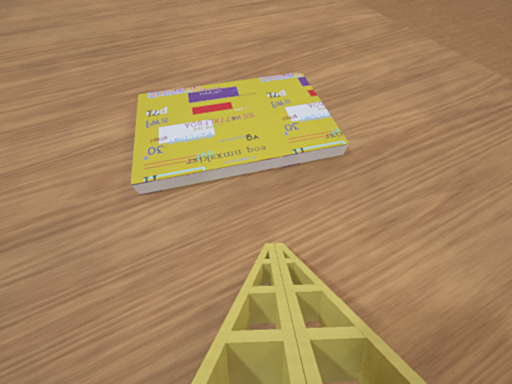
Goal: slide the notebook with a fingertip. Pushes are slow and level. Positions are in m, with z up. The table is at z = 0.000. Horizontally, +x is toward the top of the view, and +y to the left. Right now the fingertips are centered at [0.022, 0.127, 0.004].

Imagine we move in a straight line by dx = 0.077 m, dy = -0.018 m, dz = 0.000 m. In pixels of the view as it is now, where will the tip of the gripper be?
[294, 139]

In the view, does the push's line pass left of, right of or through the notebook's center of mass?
Right of it

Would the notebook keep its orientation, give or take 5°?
No.
